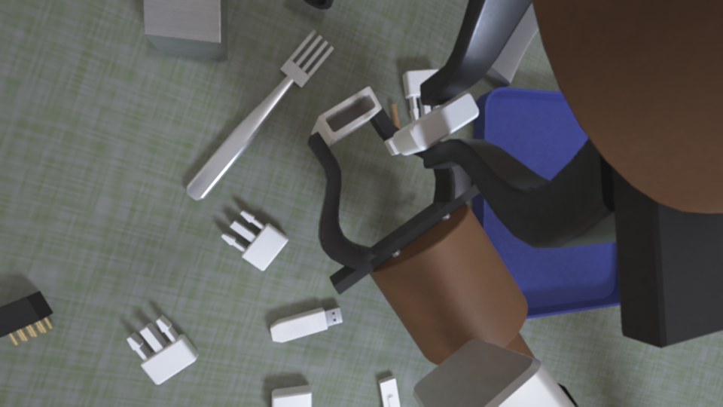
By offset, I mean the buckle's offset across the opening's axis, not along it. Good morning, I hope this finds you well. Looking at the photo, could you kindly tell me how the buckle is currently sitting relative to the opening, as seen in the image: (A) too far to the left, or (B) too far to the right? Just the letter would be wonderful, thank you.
B
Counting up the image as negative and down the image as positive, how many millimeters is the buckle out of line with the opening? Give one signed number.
+12.0 mm
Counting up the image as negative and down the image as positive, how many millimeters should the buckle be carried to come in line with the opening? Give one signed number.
-12.0 mm
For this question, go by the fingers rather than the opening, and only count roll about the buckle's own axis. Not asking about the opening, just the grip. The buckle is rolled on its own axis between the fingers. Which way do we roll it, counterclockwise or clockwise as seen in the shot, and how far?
Clockwise, 30°
